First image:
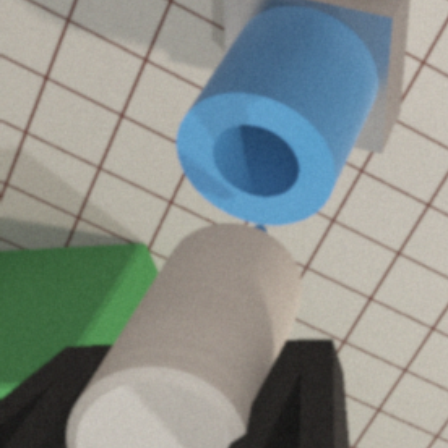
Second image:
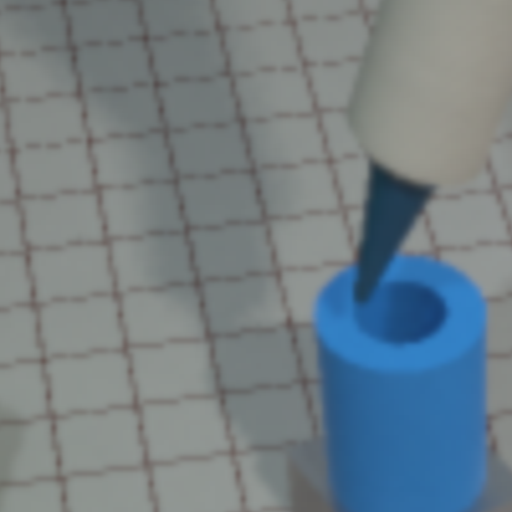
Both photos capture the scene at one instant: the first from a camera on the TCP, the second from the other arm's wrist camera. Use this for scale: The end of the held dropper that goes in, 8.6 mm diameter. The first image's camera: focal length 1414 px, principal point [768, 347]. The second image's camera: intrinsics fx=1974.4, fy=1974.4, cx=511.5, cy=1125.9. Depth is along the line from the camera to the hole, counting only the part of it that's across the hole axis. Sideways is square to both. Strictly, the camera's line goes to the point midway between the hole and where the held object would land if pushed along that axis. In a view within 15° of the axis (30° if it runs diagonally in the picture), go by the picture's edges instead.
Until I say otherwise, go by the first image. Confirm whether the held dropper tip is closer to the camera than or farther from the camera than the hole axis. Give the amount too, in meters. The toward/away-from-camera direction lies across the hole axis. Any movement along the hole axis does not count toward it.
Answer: Farther, 0.0051 m

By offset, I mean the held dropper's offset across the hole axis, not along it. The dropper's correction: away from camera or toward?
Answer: Toward the camera.

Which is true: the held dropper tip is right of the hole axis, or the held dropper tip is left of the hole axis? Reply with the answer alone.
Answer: Right

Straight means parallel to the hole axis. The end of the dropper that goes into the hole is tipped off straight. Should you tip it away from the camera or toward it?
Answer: toward
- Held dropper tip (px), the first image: [260, 230]
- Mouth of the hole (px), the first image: [256, 161]
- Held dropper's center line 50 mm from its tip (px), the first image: [182, 393]
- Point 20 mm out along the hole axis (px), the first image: [205, 253]
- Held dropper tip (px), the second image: [359, 299]
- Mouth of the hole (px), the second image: [400, 312]
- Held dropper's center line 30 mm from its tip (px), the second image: [446, 47]
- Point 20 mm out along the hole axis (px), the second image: [393, 154]
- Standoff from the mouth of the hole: 0.0059 m
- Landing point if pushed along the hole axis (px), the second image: [362, 343]
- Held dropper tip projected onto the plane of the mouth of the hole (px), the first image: [273, 205]

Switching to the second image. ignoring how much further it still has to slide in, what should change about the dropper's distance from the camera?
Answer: make it farther

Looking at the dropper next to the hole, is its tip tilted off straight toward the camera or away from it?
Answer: Its tip is tilted off toward the camera.

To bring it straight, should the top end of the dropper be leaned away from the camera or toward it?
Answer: Lean it 3 degrees toward the camera.
